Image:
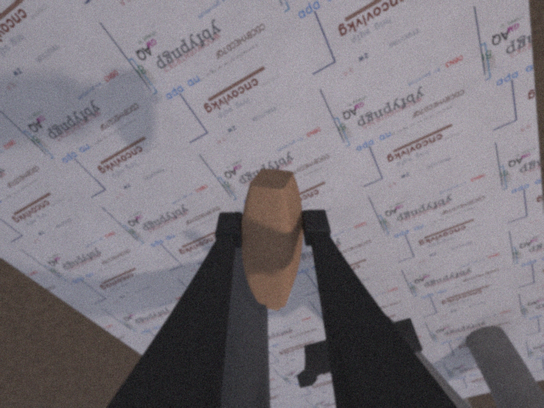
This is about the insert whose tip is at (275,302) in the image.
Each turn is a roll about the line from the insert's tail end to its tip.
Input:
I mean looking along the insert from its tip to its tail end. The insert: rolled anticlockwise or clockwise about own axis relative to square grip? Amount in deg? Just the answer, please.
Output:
18 deg anticlockwise
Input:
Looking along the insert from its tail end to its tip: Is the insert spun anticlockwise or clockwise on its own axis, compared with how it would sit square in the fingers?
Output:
clockwise
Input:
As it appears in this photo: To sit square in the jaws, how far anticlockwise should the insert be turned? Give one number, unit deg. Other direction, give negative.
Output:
18
